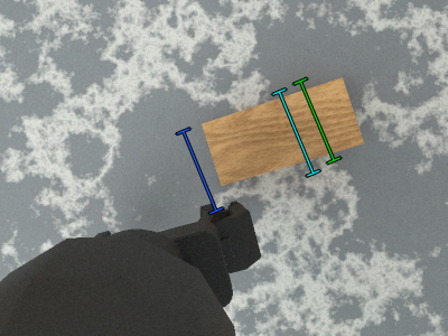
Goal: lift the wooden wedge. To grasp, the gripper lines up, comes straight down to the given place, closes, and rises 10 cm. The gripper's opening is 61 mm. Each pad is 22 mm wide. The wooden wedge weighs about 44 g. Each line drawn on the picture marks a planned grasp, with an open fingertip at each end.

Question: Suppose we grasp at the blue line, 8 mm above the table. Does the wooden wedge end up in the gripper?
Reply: No
